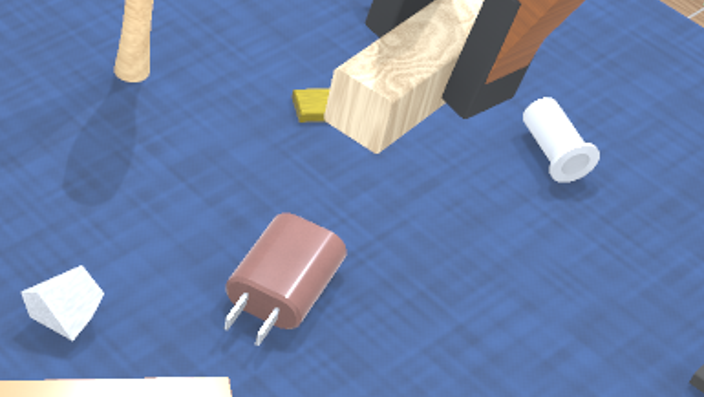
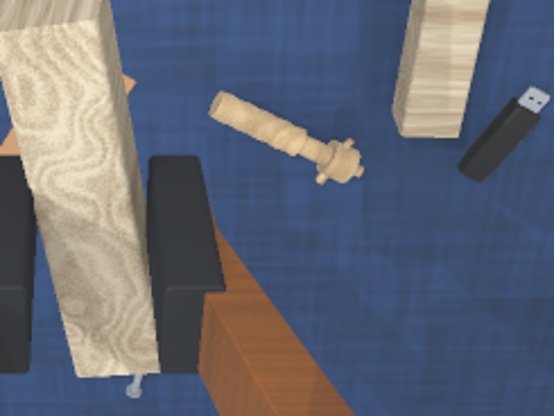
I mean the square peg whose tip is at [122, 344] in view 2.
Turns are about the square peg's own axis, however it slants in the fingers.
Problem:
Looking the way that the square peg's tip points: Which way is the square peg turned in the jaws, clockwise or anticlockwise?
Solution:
Clockwise

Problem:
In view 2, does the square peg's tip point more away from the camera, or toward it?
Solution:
Away
